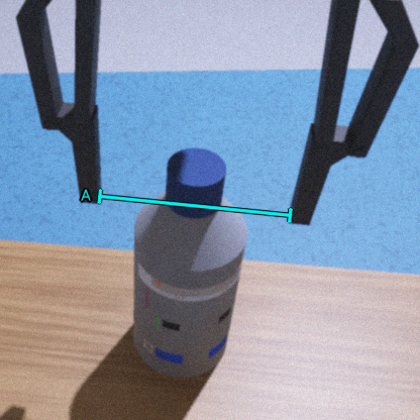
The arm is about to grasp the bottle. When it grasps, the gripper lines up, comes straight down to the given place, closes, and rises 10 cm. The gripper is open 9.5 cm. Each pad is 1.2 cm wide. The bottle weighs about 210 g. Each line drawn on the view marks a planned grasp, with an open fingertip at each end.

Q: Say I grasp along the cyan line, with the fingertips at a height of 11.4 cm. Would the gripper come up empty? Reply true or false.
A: false
